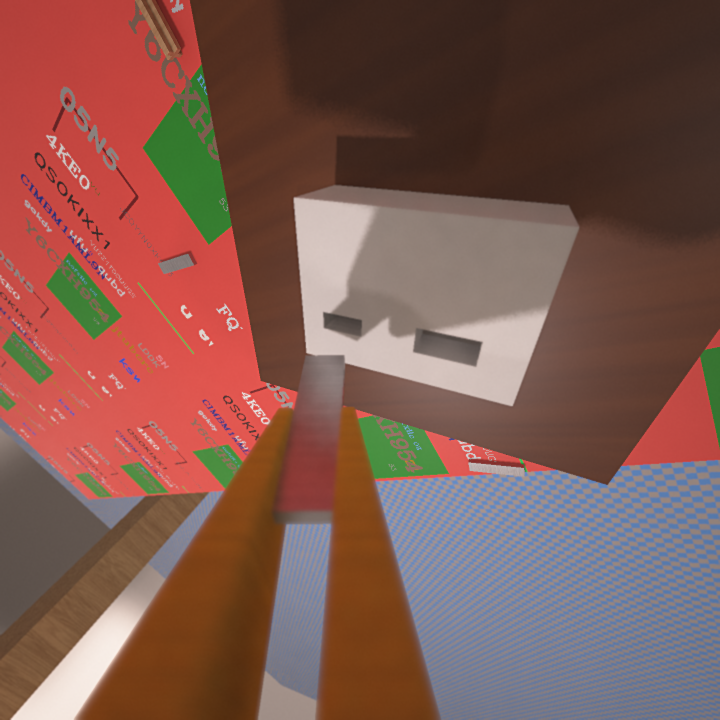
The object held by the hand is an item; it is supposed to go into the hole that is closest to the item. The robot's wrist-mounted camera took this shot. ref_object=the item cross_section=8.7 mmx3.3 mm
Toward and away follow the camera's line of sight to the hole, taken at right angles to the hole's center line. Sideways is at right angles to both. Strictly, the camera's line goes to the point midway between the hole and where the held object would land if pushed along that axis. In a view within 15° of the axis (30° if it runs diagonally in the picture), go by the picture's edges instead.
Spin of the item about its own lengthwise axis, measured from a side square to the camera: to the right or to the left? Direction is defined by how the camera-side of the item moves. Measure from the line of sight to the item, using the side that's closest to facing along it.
left

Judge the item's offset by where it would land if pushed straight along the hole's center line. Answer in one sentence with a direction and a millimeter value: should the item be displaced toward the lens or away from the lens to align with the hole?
It should be displaced 5 mm toward the lens.

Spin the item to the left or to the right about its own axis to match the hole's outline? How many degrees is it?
2° right

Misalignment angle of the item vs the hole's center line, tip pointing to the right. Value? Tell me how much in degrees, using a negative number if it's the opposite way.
-19
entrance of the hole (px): [342, 324]
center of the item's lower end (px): [325, 361]
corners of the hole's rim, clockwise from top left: [322, 311], [361, 320], [361, 336], [323, 328]
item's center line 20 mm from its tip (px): [316, 426]
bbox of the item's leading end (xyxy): [305, 354, 345, 367]

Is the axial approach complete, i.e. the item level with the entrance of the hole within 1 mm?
no
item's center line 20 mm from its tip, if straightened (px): [275, 418]
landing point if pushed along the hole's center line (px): [340, 343]
